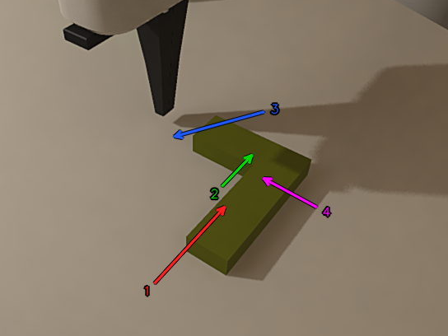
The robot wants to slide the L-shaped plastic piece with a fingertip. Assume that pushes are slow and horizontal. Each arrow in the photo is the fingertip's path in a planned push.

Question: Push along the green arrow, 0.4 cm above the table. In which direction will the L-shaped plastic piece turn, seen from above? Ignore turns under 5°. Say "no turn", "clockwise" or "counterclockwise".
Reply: clockwise
